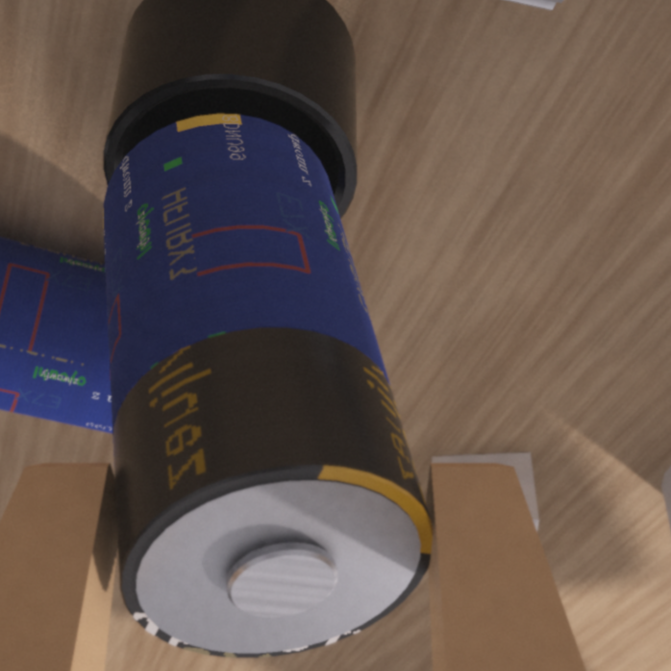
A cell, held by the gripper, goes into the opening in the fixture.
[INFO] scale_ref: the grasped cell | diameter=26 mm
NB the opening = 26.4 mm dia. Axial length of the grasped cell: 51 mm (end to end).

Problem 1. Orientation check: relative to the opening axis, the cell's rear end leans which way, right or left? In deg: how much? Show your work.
Tip at x=219, y=211
50 mm back along its center line: x=281, y=574
If it were straight, that would be at x=181, y=626
The difference has a component of 92.0 px right
At about 11.93 px/mm, that's 92.0 / 11.93 = 7.7 mm
Its rear end leans asin(7.7 / 50) = 9° that way, so its tip points left
Answer: 9 deg right

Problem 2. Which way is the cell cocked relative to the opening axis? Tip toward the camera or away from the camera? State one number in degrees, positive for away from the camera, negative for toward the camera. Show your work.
If it were straight, the cell would be seen about 46° from end-on
It's seen about 37° from end-on
Its rear end leans 46 - 37 = 9° toward the camera, so its tip points away from the camera
Answer: 9

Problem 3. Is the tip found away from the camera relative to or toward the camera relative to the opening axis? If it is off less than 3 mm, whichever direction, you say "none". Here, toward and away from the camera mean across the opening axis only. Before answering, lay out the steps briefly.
Tip at x=219, y=211, opening at x=230, y=178
Gap along the axis ≈ 9.7 mm
Pushed straight in, it lands at x=224, y=153
Its miss has a component of 24.0 px toward the camera
Scale that way ≈ 6.09 px/mm
Offset = 24.0 / 6.09 = 3.9 mm
Answer: toward

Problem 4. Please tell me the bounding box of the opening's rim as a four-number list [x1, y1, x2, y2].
[122, 92, 338, 251]
